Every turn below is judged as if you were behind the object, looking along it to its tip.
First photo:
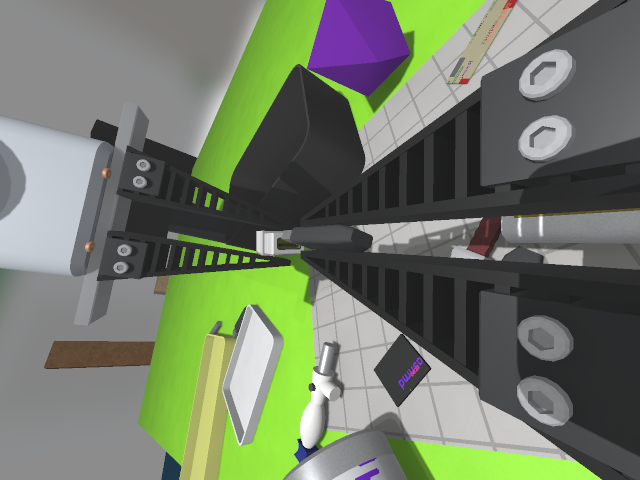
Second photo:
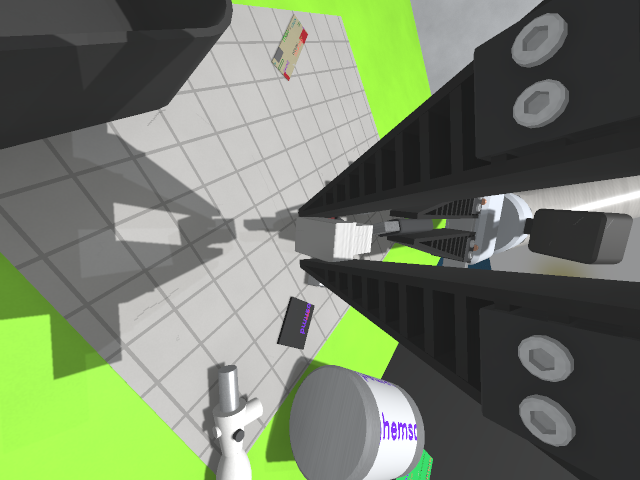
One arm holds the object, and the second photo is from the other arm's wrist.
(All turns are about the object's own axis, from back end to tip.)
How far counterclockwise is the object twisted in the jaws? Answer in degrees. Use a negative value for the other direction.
-18

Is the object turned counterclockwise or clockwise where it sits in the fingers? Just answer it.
clockwise

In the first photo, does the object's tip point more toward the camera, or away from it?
away
